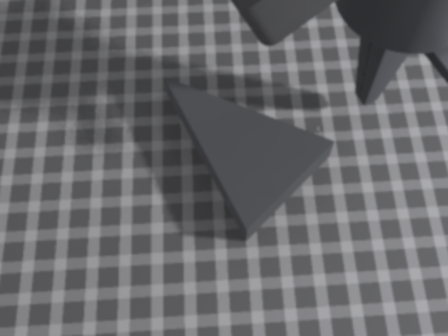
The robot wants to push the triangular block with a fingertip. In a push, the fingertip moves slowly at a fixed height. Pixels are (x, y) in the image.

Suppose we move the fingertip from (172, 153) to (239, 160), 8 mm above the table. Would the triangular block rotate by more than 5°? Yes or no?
No
